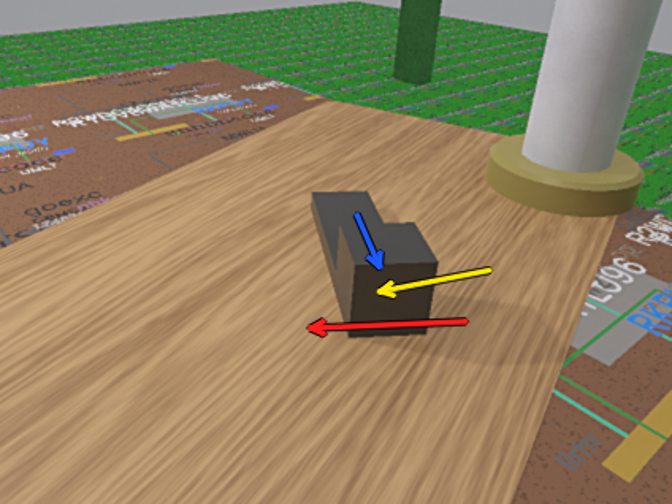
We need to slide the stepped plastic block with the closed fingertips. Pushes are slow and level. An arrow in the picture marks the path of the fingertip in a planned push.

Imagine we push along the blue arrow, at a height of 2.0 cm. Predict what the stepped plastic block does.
It slides along with almost no turn.

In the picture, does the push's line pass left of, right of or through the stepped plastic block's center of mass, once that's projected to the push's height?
Through it

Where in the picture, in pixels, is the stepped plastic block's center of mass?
(367, 257)

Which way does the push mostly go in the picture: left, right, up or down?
down

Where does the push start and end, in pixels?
From (357, 214) to (379, 266)
